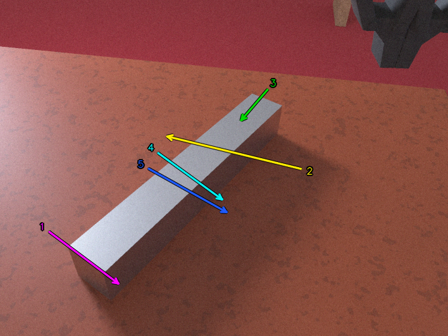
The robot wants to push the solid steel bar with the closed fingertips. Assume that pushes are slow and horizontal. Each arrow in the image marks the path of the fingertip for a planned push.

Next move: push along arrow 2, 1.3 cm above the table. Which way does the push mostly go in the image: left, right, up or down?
left

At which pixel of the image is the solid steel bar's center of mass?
(194, 178)

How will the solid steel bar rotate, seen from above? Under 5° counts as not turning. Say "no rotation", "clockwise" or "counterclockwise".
counterclockwise
